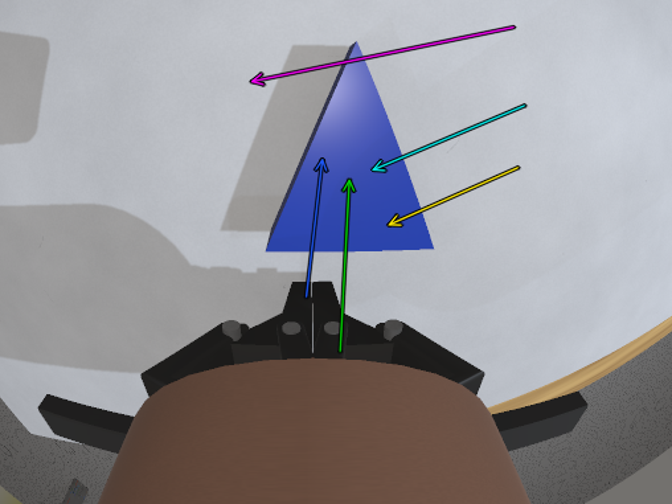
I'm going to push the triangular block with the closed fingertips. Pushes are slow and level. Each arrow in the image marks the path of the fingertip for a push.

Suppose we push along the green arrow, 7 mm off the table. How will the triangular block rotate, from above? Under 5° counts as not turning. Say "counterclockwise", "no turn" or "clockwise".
no turn
